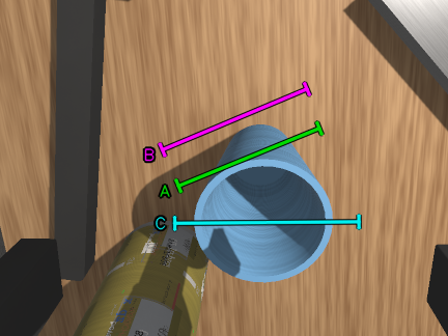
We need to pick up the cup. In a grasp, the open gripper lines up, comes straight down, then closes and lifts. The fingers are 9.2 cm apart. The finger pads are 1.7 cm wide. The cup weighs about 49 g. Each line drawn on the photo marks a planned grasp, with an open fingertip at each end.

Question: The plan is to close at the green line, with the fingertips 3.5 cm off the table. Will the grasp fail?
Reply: No.
